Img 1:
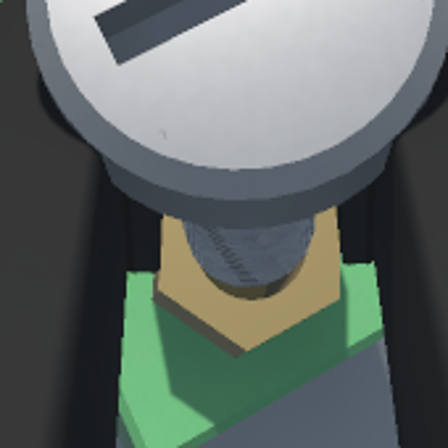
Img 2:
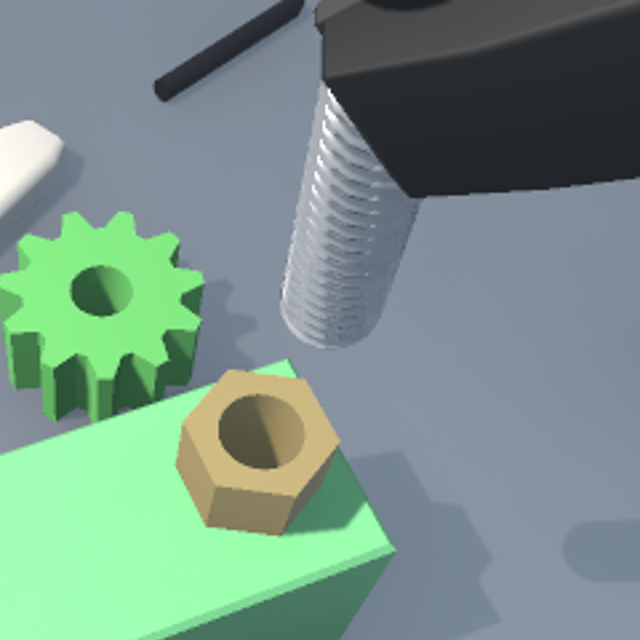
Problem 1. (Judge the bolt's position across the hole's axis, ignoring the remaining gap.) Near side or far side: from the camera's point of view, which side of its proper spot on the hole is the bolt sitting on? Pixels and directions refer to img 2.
Near side

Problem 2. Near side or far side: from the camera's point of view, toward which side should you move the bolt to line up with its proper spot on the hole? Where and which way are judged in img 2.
Far side

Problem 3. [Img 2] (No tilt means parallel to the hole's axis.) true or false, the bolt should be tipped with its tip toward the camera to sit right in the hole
true

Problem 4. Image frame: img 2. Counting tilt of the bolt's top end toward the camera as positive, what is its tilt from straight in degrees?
8°

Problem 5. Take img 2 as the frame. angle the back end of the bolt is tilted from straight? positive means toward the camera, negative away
+8°

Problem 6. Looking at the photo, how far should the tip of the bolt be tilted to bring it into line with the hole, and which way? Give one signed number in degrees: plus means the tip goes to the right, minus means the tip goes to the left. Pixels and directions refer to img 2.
-2°

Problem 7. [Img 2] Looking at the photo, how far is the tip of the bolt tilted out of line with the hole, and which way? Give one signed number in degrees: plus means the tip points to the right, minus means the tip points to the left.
2°

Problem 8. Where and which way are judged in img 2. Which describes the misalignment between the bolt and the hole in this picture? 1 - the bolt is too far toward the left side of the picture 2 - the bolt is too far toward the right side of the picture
2

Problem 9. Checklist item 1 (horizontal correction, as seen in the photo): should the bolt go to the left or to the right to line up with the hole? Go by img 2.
Left
